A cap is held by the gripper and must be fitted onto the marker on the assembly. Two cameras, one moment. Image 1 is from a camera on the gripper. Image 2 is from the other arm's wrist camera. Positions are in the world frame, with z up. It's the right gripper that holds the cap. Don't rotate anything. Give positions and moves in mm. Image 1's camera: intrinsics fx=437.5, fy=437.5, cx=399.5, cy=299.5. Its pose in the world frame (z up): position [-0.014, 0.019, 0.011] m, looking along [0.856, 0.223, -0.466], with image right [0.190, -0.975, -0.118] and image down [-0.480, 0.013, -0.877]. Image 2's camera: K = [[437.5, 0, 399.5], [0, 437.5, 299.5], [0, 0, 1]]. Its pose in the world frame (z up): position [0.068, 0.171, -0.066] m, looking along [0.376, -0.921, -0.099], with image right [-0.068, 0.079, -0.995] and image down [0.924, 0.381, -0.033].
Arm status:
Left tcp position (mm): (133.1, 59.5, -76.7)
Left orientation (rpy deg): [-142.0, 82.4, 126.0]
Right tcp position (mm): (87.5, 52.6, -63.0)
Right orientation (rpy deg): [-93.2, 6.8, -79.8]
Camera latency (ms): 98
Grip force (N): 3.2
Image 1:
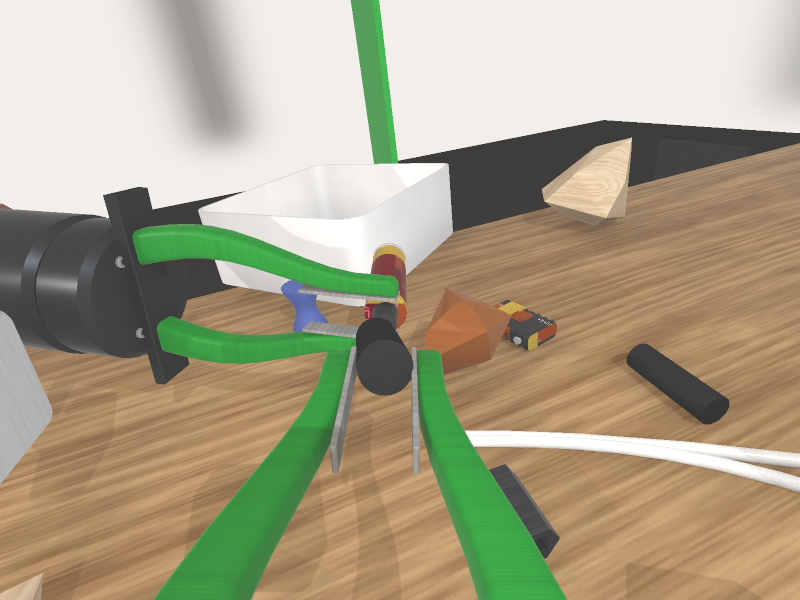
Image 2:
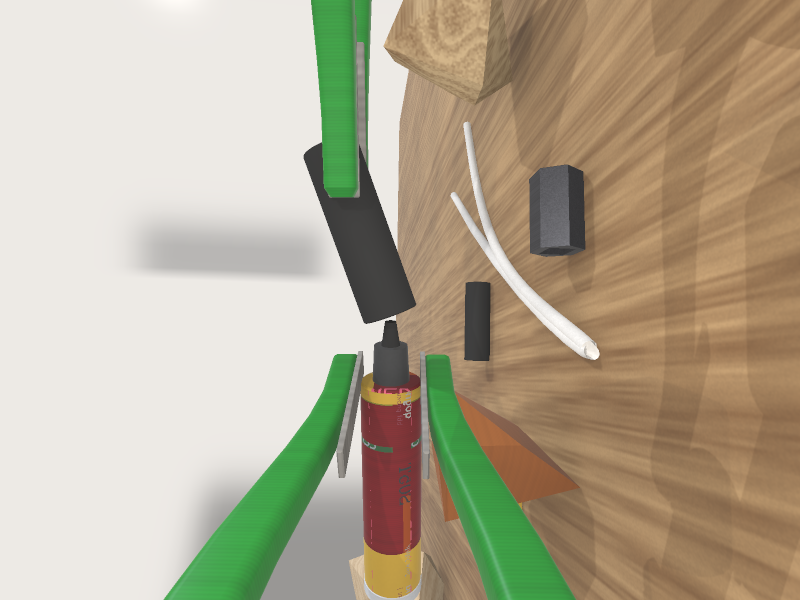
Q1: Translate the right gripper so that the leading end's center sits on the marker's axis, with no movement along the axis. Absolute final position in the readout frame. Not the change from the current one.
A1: (88.0, 49.9, -63.2)
